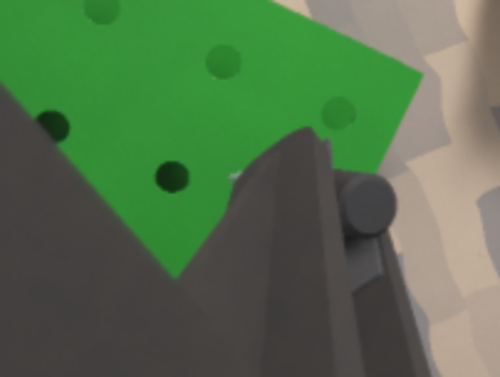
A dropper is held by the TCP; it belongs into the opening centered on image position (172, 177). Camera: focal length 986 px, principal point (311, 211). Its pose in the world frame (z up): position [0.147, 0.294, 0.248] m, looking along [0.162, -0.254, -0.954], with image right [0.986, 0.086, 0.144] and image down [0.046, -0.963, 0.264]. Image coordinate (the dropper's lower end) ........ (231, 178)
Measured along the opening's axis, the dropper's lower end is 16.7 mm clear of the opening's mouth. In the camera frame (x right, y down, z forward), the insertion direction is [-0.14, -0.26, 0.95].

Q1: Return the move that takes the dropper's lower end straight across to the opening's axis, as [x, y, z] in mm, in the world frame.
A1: [-12.4, -4.4, 0.0]
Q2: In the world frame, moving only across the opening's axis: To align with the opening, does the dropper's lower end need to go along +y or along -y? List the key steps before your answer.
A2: Move right ≈ -12.7 mm, along [1.00, 0.09, 0.00]
Move toward the bottom of the picture ≈ 3.3 mm, along [0.09, -1.00, 0.00]
y: -12.7 × 0.09 + 3.3 × -1.0 = -4.4 mm
=> -y
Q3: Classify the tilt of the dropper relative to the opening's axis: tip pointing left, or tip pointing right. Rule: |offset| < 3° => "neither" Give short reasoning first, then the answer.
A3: Tip at (231, 178)
50 mm back along its center line: (323, 197)
If it were straight, that would be at (250, 247)
The difference has a component of 74.3 px right
At about 5.82 px/mm, that's 74.3 / 5.82 = 12.8 mm
Its tail end leans asin(12.8 / 50) = 15° that way, so its tip points left
=> Left
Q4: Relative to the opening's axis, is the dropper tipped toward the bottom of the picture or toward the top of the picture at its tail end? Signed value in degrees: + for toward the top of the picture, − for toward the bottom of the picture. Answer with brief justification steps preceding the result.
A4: Tip at (231, 178)
50 mm back along its center line: (323, 197)
If it were straight, that would be at (250, 247)
The difference has a component of 43.7 px toward the top of the picture
At about 5.64 px/mm, that's 43.7 / 5.64 = 7.7 mm
Its tail end leans asin(7.7 / 50) = 9° that way, so its tip points toward the bottom of the picture
=> +9
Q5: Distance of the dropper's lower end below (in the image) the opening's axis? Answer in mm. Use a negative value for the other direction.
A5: -3.3
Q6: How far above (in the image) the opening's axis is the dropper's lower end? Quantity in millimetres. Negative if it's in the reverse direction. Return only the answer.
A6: +3.3
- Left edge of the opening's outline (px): (154, 178)
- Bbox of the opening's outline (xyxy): [154, 160, 189, 194]
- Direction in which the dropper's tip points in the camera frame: [-0.39, -0.09, 0.92]
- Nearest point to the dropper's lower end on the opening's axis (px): (173, 195)
